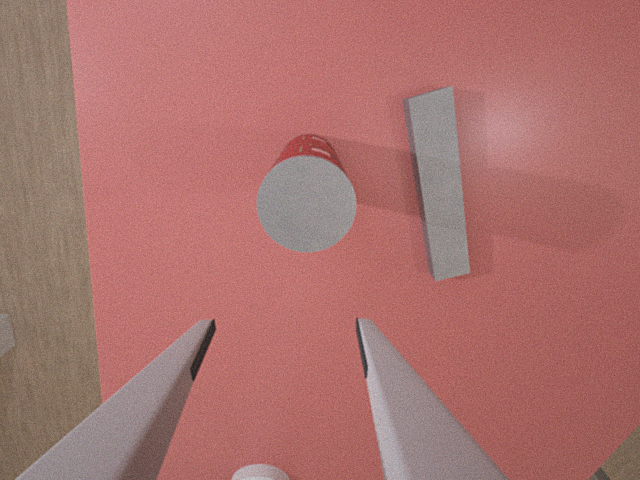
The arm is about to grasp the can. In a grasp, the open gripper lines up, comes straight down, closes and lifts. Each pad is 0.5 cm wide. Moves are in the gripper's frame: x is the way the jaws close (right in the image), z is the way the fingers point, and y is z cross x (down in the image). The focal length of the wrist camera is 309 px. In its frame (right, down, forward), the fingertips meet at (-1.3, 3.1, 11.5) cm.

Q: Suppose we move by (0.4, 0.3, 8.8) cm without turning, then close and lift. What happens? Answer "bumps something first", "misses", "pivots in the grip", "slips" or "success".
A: slips
